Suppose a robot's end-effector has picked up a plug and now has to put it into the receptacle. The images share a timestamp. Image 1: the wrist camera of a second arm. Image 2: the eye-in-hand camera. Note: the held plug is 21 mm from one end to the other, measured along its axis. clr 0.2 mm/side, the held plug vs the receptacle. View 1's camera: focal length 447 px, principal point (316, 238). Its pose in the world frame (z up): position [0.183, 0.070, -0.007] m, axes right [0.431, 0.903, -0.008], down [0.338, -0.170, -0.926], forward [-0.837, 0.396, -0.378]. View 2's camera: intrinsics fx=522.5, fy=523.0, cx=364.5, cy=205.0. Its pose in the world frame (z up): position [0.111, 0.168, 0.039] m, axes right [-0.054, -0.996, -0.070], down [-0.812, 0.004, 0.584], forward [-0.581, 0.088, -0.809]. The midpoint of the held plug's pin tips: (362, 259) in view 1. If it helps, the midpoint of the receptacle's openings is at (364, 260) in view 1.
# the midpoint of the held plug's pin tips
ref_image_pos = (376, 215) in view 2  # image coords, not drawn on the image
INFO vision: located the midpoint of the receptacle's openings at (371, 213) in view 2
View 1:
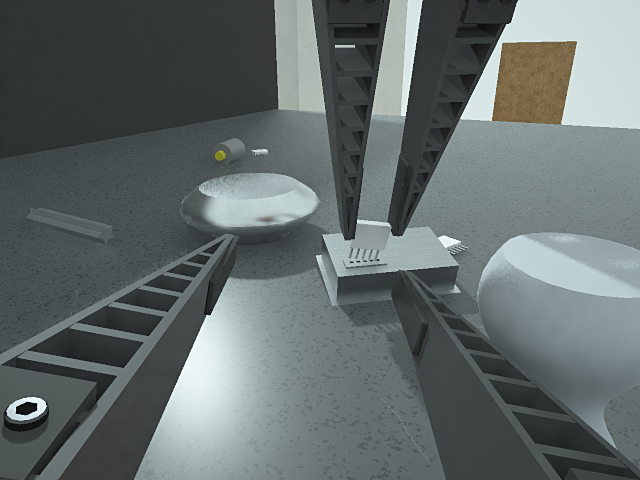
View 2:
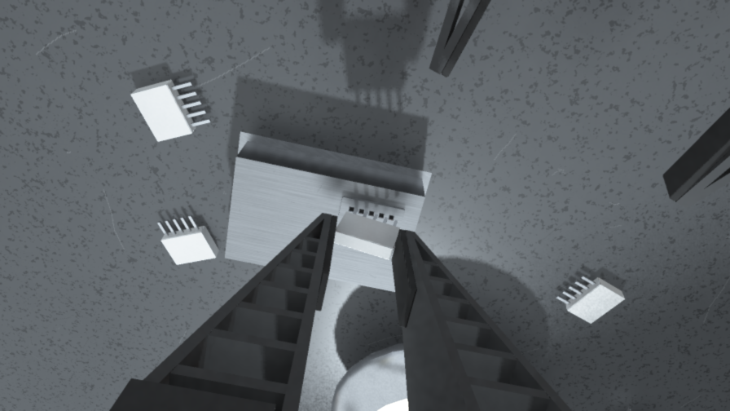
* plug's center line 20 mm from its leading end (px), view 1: (372, 225)
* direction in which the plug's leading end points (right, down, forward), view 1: [-0.21, 0.86, 0.47]
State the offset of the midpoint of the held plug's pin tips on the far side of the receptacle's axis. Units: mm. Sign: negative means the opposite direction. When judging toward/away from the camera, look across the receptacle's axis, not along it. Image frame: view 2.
0
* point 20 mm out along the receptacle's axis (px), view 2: (370, 243)
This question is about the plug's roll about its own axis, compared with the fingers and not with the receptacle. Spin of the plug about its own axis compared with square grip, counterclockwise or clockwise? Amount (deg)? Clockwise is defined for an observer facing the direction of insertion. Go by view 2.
0°
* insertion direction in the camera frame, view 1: [-0.02, 0.85, 0.53]
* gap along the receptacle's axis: 2 mm
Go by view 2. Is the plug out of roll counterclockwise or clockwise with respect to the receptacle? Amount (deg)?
0°
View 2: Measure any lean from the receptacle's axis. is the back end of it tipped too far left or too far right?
left
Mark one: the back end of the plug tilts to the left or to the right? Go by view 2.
left
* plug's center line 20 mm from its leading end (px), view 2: (363, 243)
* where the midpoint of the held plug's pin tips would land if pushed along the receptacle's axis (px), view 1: (362, 261)
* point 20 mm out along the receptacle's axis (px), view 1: (368, 227)
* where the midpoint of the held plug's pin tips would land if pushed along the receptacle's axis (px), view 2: (376, 213)
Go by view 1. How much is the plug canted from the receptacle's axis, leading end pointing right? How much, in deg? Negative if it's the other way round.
-10
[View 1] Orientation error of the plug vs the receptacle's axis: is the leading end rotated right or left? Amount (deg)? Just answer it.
left, 10°
